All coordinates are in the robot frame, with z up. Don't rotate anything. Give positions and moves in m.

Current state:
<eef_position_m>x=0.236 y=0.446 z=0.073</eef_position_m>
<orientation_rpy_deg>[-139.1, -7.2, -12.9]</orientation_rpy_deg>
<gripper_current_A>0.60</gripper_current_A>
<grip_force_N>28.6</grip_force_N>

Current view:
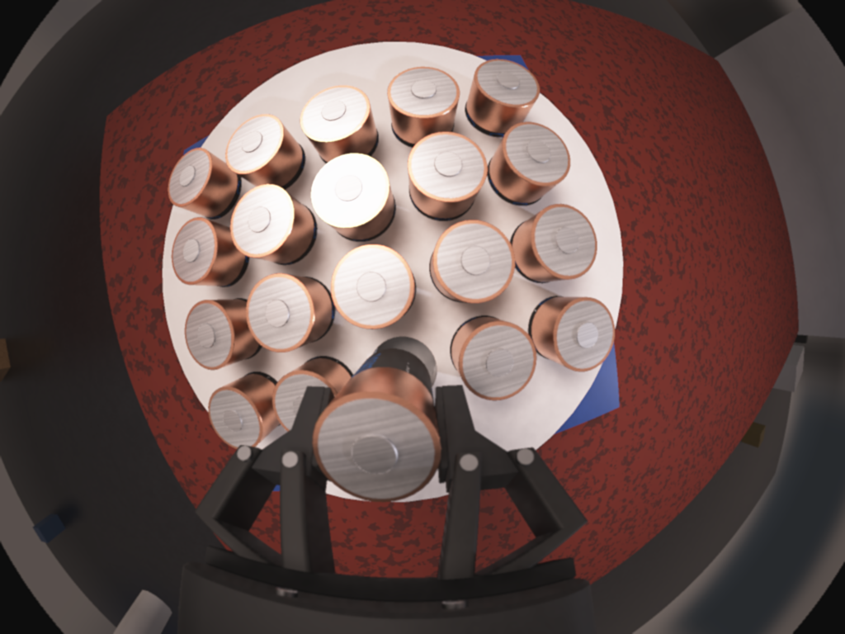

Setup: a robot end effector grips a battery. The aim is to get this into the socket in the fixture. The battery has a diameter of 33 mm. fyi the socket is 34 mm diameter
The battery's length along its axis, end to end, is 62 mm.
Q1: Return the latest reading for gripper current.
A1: 0.60 A
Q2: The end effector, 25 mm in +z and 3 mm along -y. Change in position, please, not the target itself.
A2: x=0.000 y=-0.003 z=0.025
